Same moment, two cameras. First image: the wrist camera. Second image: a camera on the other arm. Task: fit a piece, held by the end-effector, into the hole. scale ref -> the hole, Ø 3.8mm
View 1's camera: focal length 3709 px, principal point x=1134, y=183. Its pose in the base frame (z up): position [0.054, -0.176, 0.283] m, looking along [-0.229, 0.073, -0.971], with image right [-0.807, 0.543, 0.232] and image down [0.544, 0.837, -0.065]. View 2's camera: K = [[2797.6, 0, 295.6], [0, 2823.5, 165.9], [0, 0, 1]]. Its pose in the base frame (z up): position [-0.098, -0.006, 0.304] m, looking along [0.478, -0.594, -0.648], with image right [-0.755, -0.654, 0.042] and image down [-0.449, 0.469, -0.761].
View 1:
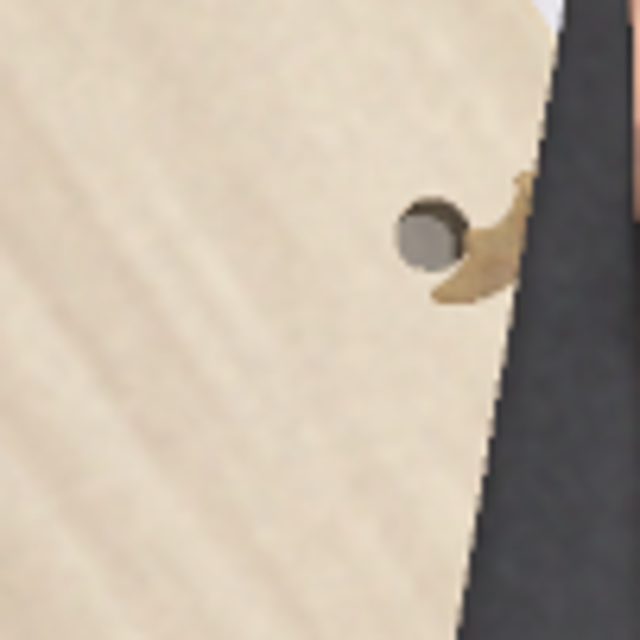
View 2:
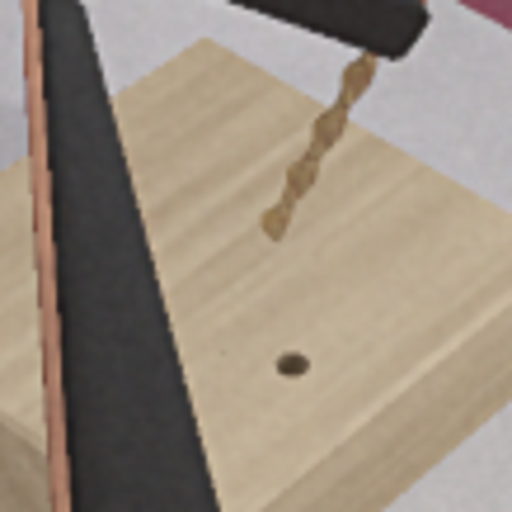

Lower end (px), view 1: x=461, y=287
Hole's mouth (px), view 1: x=432, y=235
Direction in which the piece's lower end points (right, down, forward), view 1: [-0.43, 0.32, 0.84]
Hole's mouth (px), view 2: x=292, y=363
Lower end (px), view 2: x=269, y=230
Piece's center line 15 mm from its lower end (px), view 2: x=320, y=141
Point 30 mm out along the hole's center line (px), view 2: x=304, y=155
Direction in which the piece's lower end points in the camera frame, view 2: [-0.35, 0.62, 0.70]
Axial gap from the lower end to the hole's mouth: 20.7 mm
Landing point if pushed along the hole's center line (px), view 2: x=262, y=371
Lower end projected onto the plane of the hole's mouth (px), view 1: x=439, y=302
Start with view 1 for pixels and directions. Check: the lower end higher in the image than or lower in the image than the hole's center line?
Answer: Lower
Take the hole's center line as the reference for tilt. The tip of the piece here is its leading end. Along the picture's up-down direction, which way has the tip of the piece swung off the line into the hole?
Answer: Downward
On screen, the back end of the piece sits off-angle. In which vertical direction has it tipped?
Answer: Up
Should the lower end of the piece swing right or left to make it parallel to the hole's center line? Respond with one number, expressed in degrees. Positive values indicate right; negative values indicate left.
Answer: 12.4
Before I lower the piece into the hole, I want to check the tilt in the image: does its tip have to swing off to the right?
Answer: Yes
